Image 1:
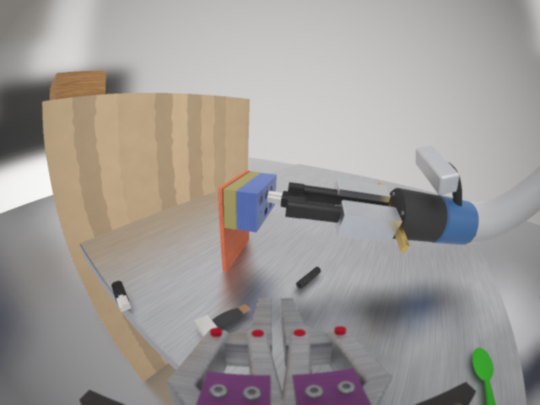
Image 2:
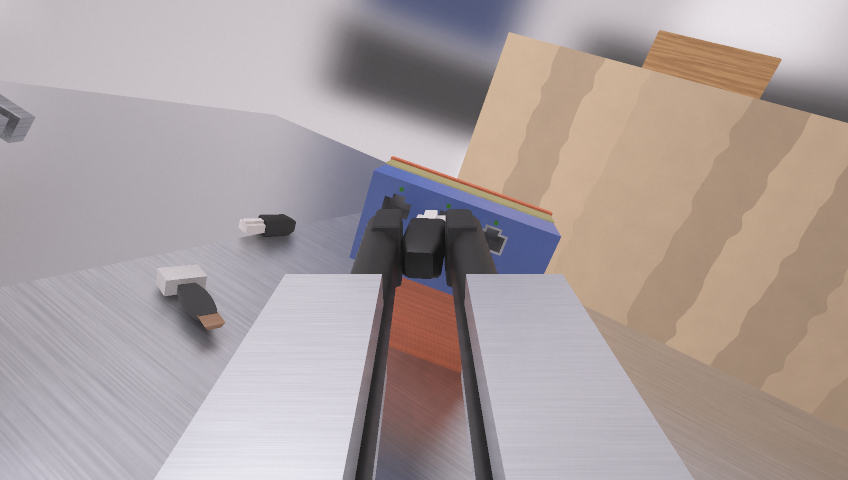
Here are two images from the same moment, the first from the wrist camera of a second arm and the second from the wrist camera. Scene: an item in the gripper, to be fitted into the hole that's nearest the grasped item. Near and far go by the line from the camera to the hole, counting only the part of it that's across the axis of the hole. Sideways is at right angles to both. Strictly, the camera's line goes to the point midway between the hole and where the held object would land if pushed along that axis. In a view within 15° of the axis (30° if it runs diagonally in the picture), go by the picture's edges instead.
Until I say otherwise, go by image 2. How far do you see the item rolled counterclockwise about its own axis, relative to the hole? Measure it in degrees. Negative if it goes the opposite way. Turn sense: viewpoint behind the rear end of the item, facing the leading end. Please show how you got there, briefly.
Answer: Across its leading end, its midline runs from (417, 221) to (445, 222)
Matched to the hole, that would run from (418, 217) to (444, 226)
So it's rolled about 17° counterclockwise
Final answer: 17
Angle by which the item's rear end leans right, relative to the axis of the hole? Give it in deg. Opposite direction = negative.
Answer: 4
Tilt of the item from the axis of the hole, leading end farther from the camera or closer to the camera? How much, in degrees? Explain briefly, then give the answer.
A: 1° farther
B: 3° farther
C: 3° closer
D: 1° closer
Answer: Leading end at (431, 222)
30 mm back along its center line: (423, 250)
If it were straight, that would be at (420, 244)
The difference has a component of 4.9 px farther from the camera
At about 2.67 px/mm, that's 4.9 / 2.67 = 1.8 mm
Its rear end leans asin(1.8 / 30) = 3° that way, so its leading end points closer to the camera
Final answer: C
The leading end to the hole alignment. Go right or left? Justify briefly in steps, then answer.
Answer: Leading end at (431, 222), hole at (442, 224)
Gap along the axis ≈ 3.1 mm
Pushed straight in, it lands at (432, 220)
Its miss has a component of 10.3 px left
Scale that way ≈ 2.35 px/mm
Offset = 10.3 / 2.35 = 4.4 mm
Final answer: Right
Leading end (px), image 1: (268, 196)
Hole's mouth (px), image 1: (266, 194)
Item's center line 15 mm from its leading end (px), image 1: (281, 198)
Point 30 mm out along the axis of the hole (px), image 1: (293, 198)
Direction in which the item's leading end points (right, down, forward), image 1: [-0.97, -0.17, 0.14]
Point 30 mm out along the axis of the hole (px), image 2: (433, 246)
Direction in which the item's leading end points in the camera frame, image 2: [0.11, -0.37, 0.92]
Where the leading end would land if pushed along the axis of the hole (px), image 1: (265, 195)
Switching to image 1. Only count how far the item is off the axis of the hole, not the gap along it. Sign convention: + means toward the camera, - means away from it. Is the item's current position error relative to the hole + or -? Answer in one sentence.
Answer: The error is +.
